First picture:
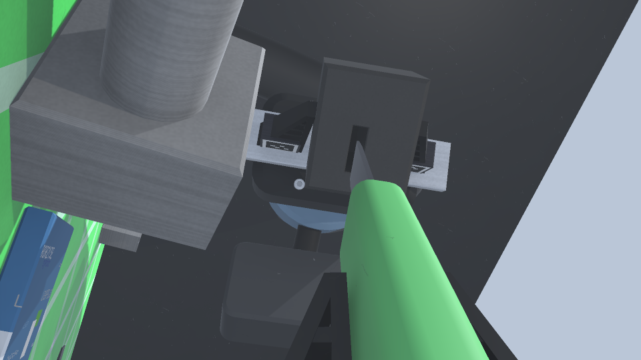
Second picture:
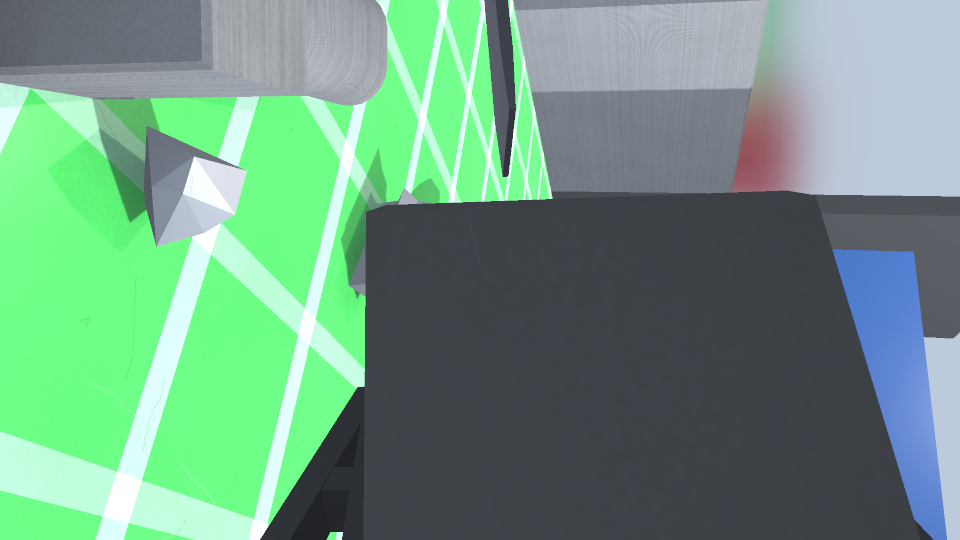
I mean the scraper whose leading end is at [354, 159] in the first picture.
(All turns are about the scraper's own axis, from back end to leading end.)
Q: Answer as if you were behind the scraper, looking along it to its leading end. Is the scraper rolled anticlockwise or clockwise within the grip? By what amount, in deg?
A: clockwise, 9°
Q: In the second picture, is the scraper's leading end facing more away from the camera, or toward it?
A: toward
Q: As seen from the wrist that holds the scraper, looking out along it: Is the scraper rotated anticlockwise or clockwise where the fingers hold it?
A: clockwise
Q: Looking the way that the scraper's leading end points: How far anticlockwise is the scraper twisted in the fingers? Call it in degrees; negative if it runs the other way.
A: -9
